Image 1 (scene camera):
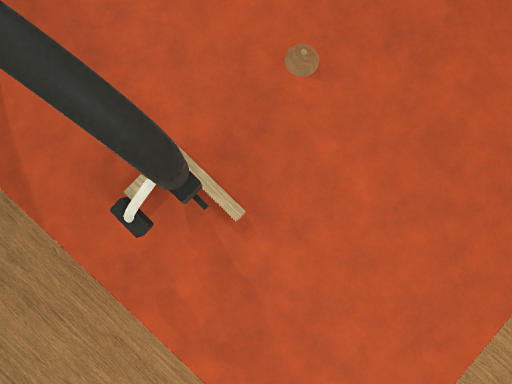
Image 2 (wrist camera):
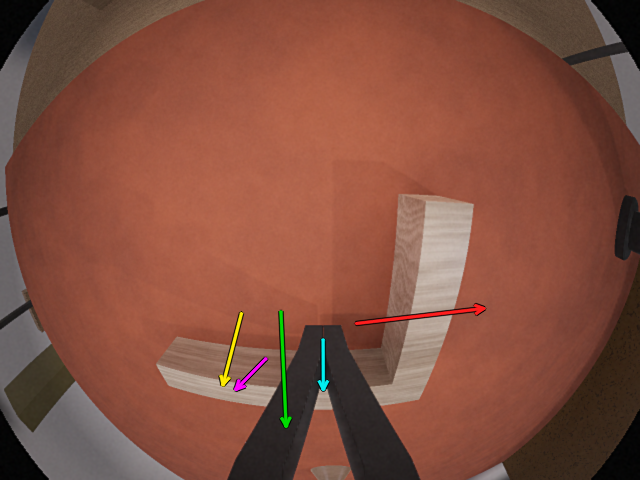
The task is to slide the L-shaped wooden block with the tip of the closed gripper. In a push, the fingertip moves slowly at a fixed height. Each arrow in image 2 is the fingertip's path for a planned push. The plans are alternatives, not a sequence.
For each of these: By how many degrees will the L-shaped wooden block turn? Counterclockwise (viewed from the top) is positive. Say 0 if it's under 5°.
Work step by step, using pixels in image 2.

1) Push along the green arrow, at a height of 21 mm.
Center of mass: (328, 356)
Path: (280, 311) to (286, 426)
Looking along the push, its line passes 23 mm right of the center of mass.
Pushing on the right turns it counterclockwise.
Answer: 20

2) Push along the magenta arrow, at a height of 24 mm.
Center of mass: (328, 356)
Path: (265, 358) to (236, 389)
Looking along the push, its line passes 28 mm right of the center of mass.
Pushing on the right turns it counterclockwise.
Answer: 12

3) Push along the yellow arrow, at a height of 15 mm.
Center of mass: (328, 356)
Path: (241, 313) to (223, 384)
Looking along the push, its line passes 49 mm right of the center of mass.
Pushing on the right turns it counterclockwise.
Answer: 18
